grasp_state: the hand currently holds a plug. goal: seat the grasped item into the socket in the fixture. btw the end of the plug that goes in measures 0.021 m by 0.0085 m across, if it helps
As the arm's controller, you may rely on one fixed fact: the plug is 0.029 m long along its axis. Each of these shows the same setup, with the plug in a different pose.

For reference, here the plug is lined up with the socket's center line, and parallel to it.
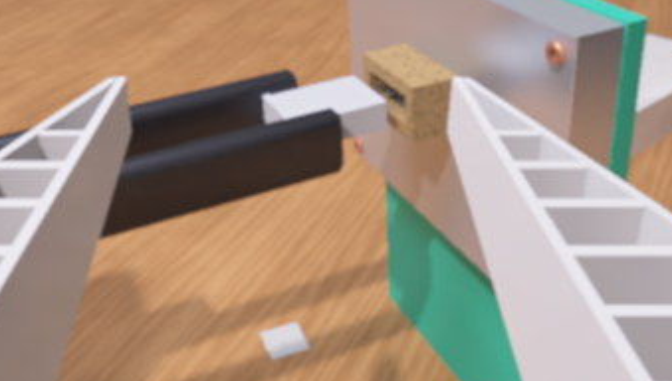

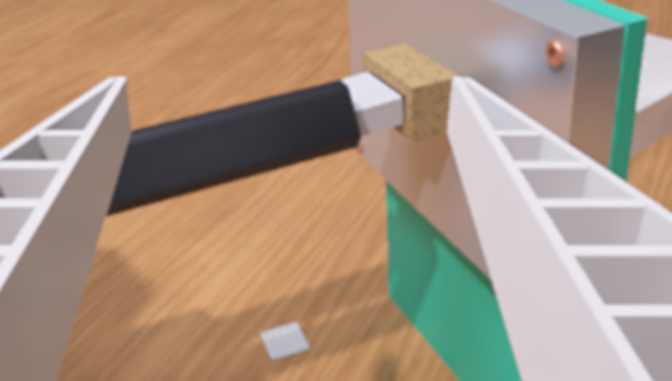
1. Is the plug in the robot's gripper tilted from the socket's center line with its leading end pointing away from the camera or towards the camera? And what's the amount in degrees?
Towards, 0.7°
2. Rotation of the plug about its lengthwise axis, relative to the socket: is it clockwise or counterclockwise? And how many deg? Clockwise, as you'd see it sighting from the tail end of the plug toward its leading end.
Counterclockwise, 0.3°
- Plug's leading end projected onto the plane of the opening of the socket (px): (386, 96)

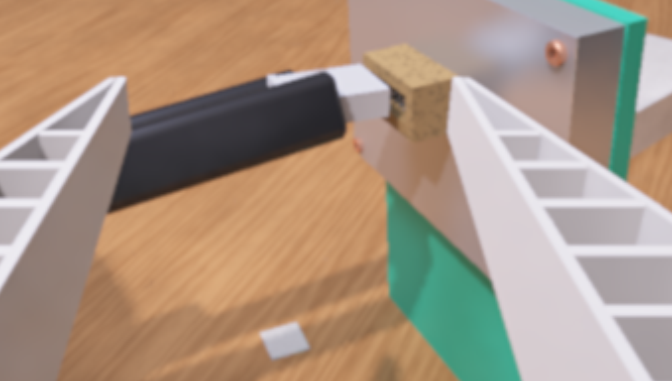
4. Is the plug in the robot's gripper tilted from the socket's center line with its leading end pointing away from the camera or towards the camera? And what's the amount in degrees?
Towards, 2.1°
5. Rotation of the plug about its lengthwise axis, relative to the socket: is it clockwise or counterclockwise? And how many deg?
Counterclockwise, 1.5°
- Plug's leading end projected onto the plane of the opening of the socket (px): (386, 86)

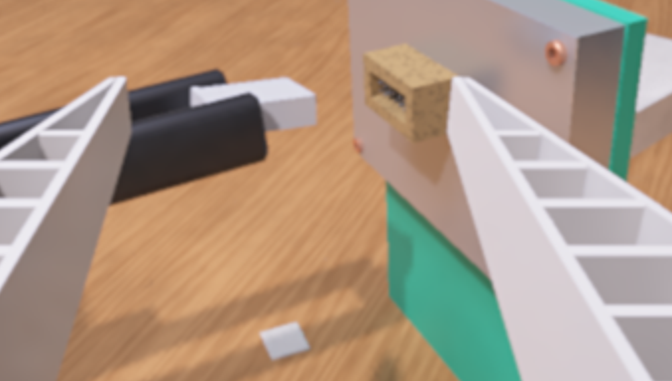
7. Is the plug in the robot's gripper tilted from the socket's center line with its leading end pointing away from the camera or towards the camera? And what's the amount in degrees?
Away, 3.1°
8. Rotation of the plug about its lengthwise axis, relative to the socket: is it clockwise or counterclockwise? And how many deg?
Counterclockwise, 7.5°
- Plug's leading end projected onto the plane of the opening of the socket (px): (382, 80)
